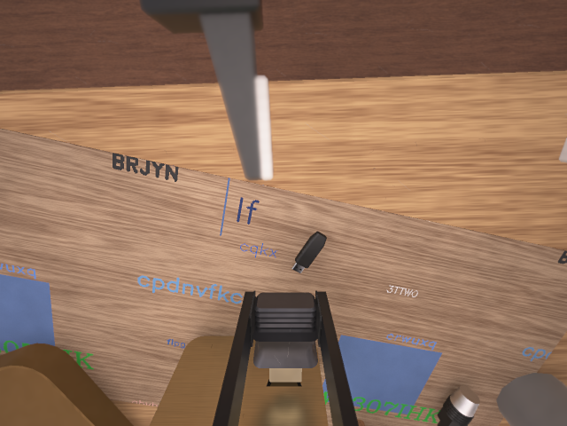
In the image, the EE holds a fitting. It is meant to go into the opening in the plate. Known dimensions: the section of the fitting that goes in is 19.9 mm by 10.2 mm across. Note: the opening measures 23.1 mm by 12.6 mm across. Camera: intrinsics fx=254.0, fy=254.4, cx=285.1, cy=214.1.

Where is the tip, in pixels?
(285, 374)

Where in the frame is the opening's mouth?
(284, 377)

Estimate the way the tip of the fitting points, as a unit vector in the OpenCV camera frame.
[0.00, 0.95, 0.32]

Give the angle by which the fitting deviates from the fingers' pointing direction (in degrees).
90 degrees

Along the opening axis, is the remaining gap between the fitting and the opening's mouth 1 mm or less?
no

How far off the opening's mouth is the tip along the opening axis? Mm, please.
12.1 mm

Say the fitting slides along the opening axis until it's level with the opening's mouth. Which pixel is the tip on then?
(285, 388)

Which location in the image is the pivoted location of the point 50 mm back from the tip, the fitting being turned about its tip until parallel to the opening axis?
(285, 310)

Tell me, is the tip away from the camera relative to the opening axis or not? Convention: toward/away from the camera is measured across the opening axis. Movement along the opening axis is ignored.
no
